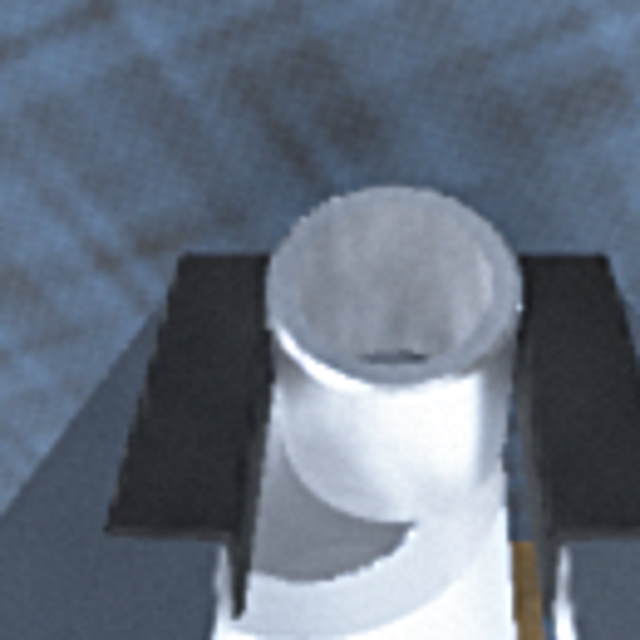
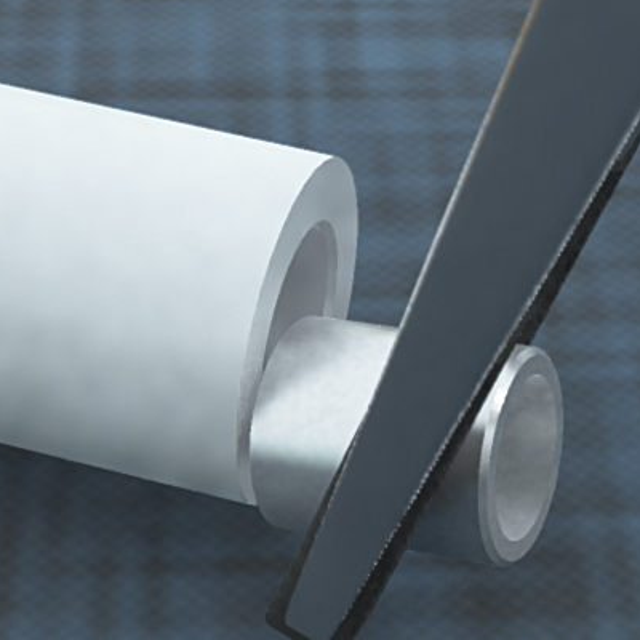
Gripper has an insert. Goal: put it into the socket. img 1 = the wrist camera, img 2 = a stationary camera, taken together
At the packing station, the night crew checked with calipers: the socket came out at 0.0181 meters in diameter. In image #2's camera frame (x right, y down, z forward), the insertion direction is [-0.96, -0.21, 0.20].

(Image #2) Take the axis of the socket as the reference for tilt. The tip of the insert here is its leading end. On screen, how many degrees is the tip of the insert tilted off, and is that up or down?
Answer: 4°, down
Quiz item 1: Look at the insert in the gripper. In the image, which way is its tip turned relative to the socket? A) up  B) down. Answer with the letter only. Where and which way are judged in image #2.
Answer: B
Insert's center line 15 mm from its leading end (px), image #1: [393, 323]
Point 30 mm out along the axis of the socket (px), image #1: [256, 213]
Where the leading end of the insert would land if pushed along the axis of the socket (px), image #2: [272, 415]
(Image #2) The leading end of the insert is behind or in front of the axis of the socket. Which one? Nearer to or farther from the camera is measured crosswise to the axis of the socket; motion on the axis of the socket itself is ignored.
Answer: In front
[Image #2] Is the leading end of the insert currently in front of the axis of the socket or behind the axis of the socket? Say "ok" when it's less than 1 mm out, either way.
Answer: In front
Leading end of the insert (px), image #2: [299, 421]
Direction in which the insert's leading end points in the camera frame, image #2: [-0.93, -0.10, 0.36]
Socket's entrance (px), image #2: [300, 331]
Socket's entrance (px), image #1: [312, 482]
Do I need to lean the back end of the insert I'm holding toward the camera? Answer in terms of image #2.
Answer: No.
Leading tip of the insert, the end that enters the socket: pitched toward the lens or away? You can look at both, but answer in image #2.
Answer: Away
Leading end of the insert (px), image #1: [393, 422]
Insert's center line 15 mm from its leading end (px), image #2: [465, 447]
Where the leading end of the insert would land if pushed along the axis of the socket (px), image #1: [396, 440]
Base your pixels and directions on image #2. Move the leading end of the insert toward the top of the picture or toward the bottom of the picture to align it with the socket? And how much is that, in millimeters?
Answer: Up, 7 mm
